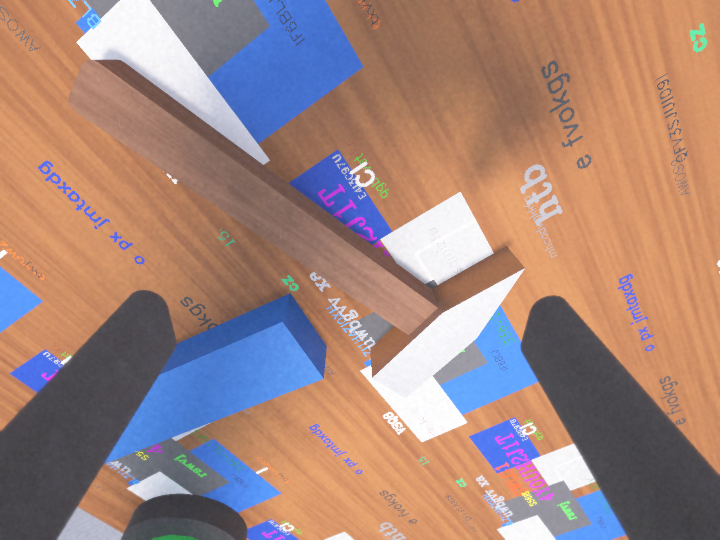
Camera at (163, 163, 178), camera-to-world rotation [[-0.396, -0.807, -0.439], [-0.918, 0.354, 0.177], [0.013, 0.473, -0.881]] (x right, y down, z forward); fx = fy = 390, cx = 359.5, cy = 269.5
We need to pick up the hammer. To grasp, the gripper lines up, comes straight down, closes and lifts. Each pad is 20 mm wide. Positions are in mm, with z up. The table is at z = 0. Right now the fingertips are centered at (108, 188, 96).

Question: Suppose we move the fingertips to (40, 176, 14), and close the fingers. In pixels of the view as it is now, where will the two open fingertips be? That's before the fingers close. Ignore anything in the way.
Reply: (339, 319) and (513, 321)

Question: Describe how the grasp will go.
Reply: It's held firmly, and lifts cleanly.
